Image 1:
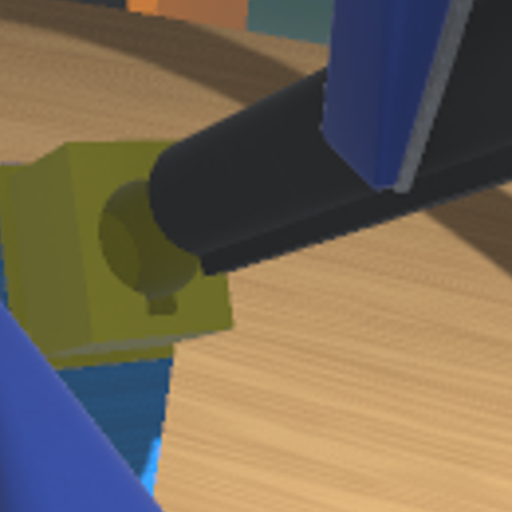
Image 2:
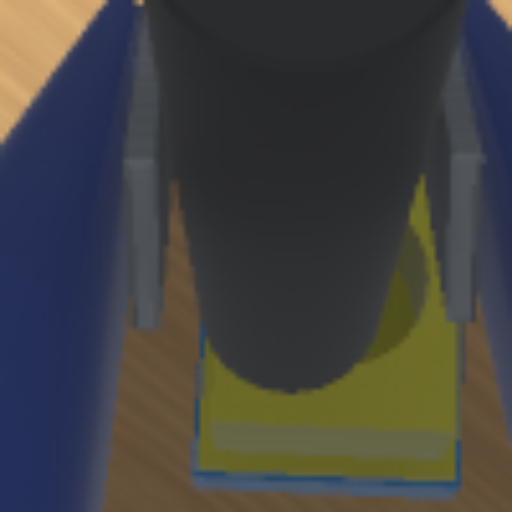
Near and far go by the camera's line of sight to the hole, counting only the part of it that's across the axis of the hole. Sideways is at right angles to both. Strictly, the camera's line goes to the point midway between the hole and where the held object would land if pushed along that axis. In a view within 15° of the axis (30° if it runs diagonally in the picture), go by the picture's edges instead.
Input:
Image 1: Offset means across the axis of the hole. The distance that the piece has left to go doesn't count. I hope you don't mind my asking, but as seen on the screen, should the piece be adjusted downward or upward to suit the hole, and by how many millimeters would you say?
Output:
Downward, 2.8 mm
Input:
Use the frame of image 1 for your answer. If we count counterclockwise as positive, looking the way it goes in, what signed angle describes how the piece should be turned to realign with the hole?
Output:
-3.7°
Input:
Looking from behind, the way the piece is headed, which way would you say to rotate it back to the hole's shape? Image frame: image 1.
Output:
Clockwise.
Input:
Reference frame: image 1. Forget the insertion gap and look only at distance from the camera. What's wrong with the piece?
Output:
Too far from the camera.
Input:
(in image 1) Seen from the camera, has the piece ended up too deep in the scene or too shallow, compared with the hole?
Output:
Too deep
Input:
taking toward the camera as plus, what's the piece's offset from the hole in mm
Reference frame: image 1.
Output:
-5.9 mm
